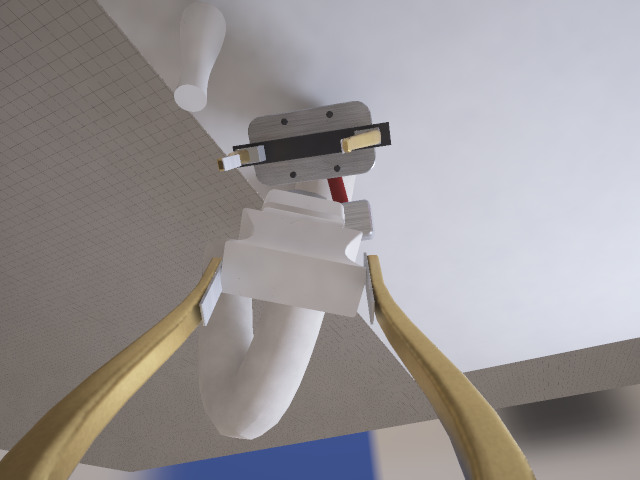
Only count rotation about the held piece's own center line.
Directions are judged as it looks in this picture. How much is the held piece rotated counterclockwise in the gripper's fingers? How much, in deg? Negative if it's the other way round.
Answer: -13.5
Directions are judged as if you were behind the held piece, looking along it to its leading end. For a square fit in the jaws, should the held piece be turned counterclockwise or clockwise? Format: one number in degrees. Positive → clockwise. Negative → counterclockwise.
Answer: -13.5
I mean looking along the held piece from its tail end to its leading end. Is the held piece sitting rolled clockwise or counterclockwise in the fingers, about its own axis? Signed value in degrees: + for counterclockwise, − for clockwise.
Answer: -13.5
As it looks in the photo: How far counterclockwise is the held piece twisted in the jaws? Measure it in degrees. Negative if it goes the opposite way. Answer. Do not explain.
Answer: -13.5
